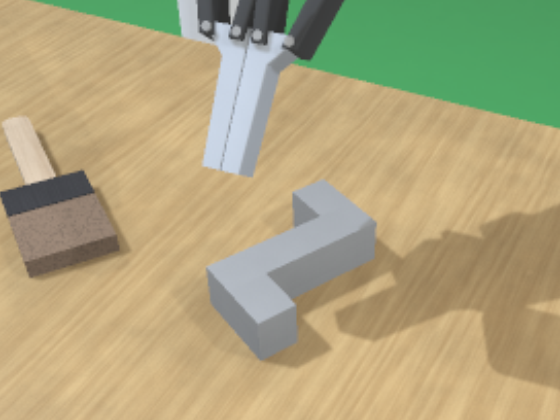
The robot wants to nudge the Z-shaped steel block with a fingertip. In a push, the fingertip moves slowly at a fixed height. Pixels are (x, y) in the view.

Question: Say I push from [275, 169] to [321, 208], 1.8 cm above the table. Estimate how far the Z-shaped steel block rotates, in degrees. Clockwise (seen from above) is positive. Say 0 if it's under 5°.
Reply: 14
